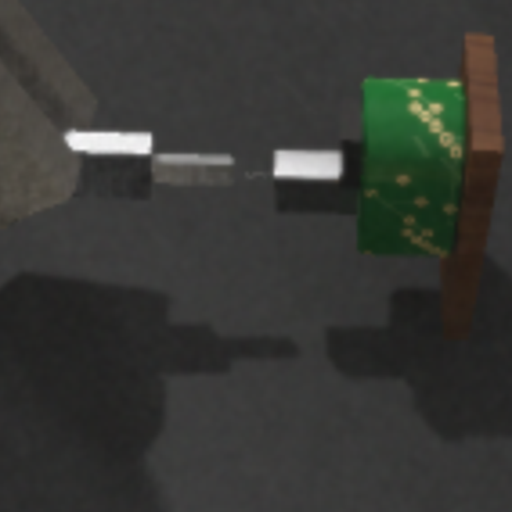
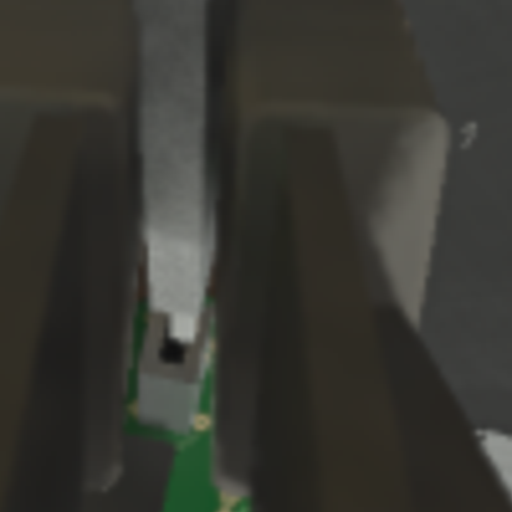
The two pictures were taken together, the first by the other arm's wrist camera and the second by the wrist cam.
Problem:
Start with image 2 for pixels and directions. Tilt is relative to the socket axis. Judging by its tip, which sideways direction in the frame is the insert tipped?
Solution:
Right
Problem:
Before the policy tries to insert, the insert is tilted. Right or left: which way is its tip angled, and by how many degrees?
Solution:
Right, 1.7 degrees
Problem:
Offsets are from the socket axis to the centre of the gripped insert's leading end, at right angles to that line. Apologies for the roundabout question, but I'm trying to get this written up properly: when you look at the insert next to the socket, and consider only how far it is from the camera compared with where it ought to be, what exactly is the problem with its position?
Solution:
It's too close to the camera
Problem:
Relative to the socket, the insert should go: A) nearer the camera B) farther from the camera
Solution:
B
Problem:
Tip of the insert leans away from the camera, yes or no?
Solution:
Yes
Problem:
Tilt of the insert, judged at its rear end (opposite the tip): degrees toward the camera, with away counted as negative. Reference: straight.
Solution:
2.0°
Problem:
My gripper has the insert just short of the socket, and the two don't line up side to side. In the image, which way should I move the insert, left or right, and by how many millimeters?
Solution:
Left, 1.1 mm
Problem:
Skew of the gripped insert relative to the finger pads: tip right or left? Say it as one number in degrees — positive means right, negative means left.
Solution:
1.8
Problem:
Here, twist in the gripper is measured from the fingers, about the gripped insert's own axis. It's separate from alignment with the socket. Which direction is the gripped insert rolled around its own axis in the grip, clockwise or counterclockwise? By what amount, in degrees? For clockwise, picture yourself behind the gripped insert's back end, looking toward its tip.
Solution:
8.8 degrees clockwise
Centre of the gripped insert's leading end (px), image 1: (232, 171)
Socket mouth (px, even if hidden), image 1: (275, 181)
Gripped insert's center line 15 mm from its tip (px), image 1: (140, 167)
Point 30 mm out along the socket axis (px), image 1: (93, 176)
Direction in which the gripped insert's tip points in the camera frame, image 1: [0.99, 0.02, 0.12]
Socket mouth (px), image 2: (175, 338)
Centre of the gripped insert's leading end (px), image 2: (188, 317)
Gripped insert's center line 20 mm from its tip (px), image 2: (188, 217)
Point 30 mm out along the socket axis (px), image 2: (184, 181)
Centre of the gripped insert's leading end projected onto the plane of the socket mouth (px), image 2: (185, 348)
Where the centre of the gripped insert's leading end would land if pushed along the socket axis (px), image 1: (276, 172)
